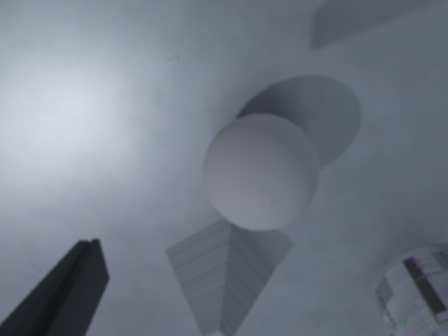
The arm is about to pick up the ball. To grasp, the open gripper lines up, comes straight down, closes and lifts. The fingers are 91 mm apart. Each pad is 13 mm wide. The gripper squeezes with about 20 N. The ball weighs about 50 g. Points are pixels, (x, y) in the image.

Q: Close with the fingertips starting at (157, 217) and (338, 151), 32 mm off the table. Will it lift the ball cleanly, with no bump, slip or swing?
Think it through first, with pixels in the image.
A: Way in: clear.
The fingers overlap it by 22 mm from their tips.
Width at the pads: 52 mm
Once gripped, the pads press on it about 10° from head-on.
Weight: about 50 g
Center of mass: (260, 171), 1 mm horizontally from the middle of where it's gripped
The pads can hold that.
Answer: Yes.
